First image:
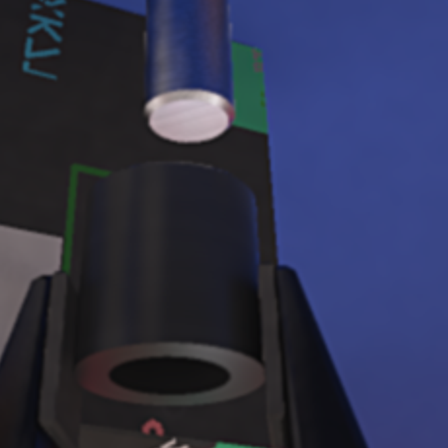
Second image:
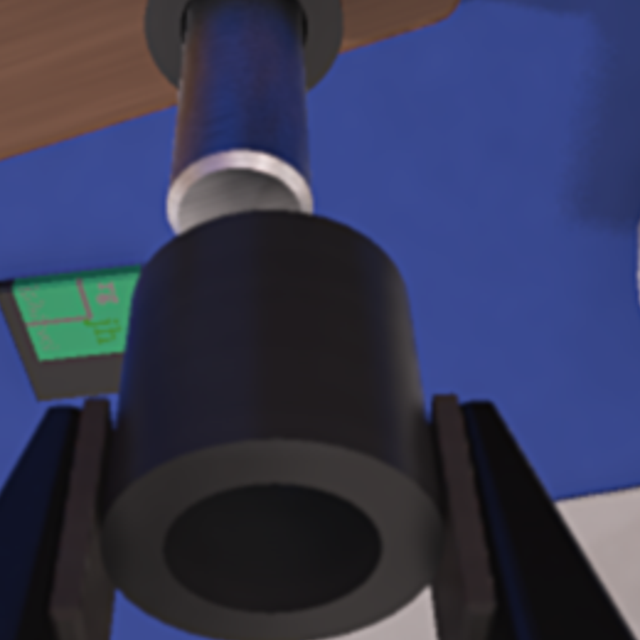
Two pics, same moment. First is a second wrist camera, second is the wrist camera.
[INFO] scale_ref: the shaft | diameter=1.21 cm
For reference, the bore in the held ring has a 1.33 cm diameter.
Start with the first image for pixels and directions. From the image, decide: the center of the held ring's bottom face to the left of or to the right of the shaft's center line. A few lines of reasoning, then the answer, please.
Leading end at (170, 202), shaft at (189, 121)
Gap along the axis ≈ 11.3 mm
Pushed straight on, it lands at (170, 122)
Its miss has a component of 18.2 px to the left
Scale that way ≈ 7.58 px/mm
Offset = 18.2 / 7.58 = 2.4 mm
=> Left
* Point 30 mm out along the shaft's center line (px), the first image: (191, 360)
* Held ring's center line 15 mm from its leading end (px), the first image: (169, 327)
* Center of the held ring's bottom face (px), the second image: (270, 313)
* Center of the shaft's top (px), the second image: (240, 216)
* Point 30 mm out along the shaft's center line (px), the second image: (233, 530)
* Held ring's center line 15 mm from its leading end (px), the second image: (272, 480)
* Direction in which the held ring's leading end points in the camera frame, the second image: [-0.01, -0.59, 0.80]
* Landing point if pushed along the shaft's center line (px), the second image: (269, 216)

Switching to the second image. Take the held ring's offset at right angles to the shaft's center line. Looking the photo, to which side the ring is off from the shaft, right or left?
Right
